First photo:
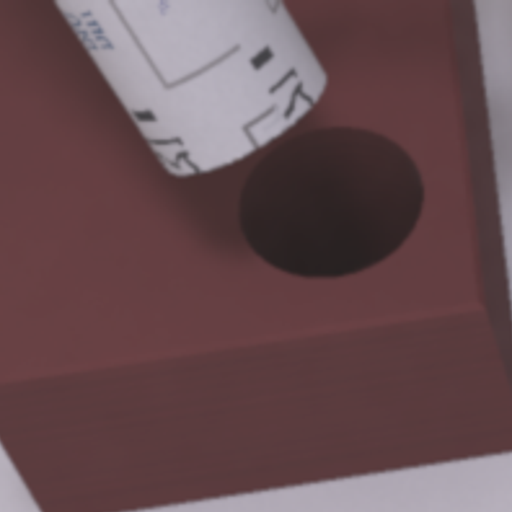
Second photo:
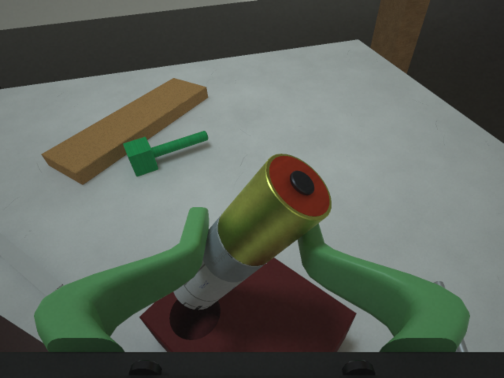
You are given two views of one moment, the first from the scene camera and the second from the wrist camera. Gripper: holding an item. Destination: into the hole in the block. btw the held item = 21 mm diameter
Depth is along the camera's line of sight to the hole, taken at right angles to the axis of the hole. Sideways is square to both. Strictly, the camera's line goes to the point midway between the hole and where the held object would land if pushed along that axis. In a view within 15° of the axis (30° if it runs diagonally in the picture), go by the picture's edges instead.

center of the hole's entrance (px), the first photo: (331, 201)
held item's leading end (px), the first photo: (247, 123)
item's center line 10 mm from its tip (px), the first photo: (198, 46)
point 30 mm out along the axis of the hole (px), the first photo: (268, 31)
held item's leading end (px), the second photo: (196, 283)
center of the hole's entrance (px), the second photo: (195, 313)
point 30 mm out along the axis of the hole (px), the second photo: (180, 278)
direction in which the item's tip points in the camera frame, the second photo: [-0.50, 0.57, 0.65]
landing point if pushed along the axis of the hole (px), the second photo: (203, 301)
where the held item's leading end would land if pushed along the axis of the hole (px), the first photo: (283, 215)

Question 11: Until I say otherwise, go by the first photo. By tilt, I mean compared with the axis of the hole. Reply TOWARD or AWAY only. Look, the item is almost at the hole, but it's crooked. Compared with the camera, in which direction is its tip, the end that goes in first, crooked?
TOWARD

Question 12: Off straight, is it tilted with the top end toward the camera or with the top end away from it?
Top away

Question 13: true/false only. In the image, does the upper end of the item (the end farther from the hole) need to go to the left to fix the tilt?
false

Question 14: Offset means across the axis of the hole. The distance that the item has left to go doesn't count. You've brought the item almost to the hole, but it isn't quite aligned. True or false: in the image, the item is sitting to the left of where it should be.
True

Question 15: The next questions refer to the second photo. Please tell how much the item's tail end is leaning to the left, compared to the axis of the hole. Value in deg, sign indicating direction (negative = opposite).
-27

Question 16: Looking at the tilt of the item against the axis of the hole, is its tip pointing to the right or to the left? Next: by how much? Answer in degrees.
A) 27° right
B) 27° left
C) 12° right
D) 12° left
B
